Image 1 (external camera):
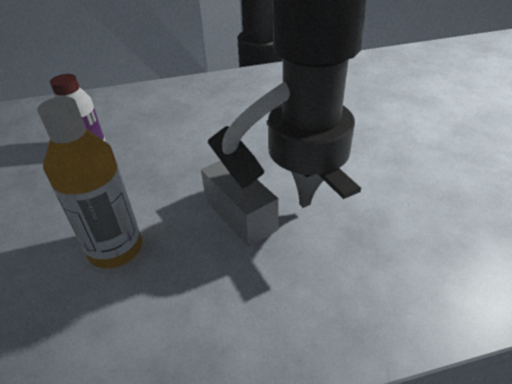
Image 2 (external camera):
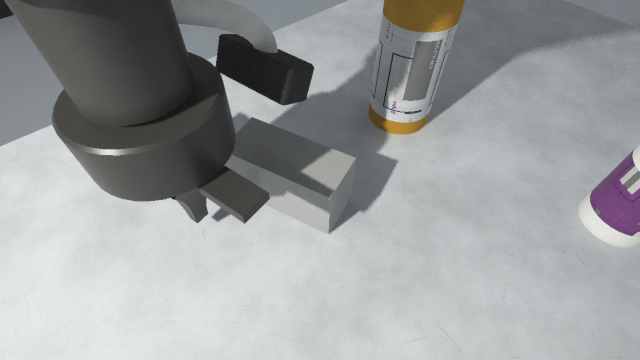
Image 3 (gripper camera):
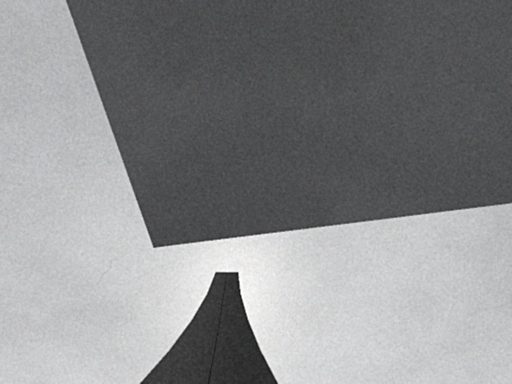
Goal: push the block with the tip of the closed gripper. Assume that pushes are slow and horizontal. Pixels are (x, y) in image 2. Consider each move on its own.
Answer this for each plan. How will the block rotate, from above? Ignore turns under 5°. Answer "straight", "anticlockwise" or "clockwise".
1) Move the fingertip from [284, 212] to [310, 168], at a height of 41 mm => anticlockwise
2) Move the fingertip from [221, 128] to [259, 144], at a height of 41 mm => straight
